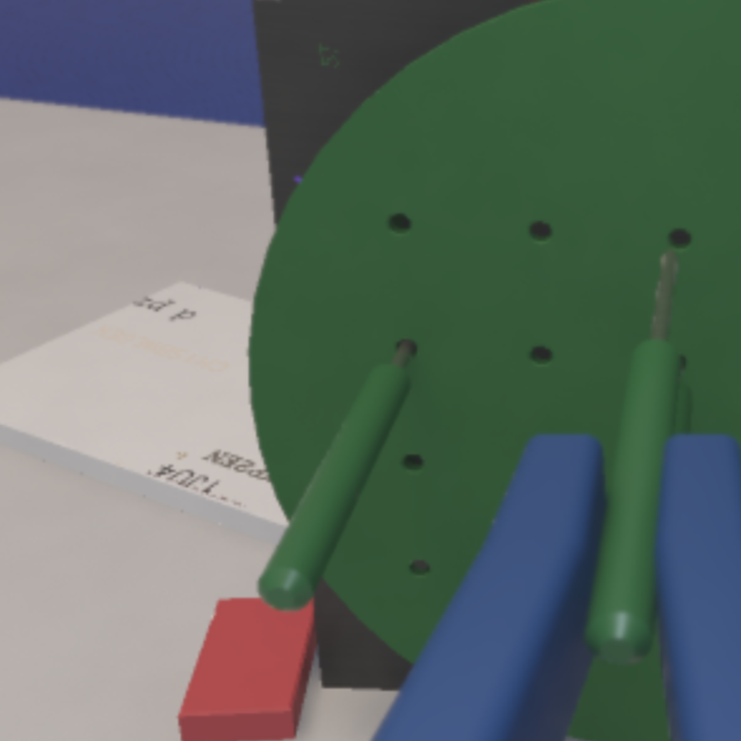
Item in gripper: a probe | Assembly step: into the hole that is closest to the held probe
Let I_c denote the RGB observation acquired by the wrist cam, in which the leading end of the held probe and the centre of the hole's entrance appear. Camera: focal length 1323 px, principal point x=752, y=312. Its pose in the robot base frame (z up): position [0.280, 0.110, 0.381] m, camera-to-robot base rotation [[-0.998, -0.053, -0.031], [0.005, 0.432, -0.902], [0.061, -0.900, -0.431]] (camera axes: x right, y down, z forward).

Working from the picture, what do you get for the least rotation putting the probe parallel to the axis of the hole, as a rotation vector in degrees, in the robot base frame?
[3, 0, 0]
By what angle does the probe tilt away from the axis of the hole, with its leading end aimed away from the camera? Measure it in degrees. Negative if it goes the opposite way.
-3
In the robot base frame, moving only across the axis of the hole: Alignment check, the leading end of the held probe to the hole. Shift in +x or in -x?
-x
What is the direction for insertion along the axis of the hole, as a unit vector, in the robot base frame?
[0.00, -1.00, 0.00]
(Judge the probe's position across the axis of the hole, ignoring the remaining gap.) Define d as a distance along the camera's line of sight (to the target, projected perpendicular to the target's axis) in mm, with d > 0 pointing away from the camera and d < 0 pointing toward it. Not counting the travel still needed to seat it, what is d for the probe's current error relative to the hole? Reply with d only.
-1
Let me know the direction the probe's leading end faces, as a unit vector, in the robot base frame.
[-0.01, -1.00, 0.05]
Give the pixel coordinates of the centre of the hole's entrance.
x=680, y=240
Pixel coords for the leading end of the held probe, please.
x=671, y=248
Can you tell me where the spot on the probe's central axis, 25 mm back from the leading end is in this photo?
x=661, y=324
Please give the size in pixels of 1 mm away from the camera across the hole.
5.5
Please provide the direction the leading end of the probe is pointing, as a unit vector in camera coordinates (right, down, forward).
[0.01, -0.48, 0.88]
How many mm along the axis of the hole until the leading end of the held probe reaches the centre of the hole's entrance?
6 mm
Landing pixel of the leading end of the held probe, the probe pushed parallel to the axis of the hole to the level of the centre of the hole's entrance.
x=673, y=233
